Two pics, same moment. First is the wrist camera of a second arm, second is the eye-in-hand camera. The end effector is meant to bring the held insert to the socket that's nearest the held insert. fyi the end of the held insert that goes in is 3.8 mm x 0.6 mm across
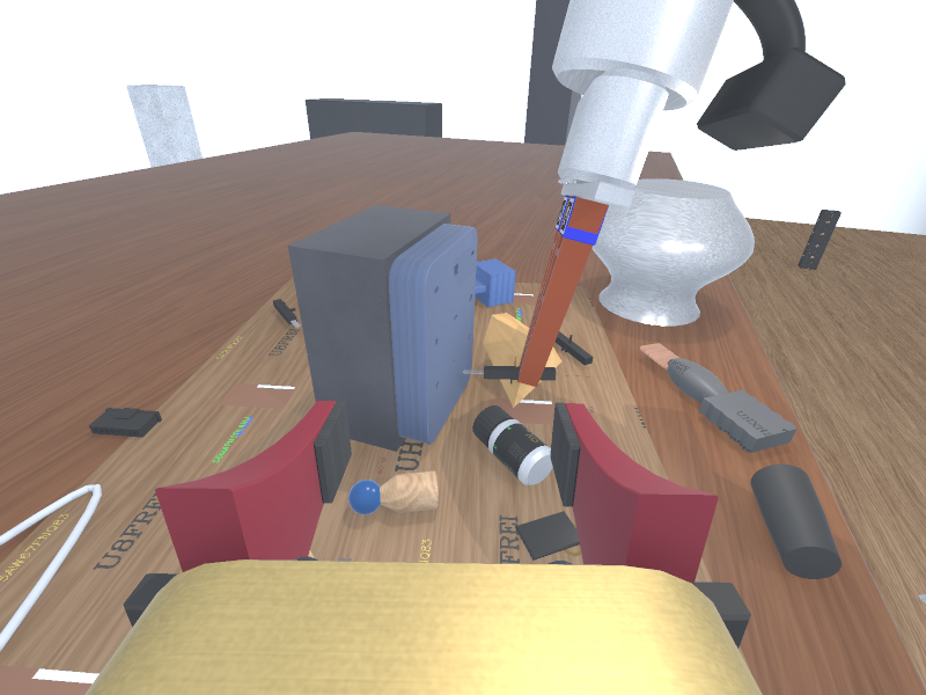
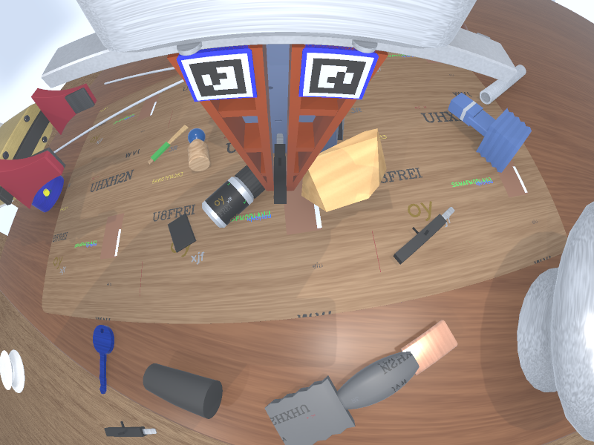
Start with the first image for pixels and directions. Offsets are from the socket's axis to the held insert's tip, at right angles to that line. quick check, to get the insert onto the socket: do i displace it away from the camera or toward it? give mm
toward the camera, 4.1 mm
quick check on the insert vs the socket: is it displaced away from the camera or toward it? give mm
away from the camera, 4.1 mm
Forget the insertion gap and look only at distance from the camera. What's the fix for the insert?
Move it toward the camera.
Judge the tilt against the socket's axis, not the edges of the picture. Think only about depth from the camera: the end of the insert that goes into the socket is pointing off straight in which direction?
Toward the camera
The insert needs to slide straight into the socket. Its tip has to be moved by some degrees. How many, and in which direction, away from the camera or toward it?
8 degrees, away from the camera.
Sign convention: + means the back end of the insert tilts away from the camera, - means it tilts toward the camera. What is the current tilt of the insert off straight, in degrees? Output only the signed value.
+8
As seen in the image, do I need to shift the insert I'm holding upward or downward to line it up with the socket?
upward
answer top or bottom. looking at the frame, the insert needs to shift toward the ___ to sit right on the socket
top
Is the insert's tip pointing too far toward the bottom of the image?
Yes
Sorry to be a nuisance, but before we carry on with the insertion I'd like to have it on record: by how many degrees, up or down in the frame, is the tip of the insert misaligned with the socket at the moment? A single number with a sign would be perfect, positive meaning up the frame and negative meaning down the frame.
-10°
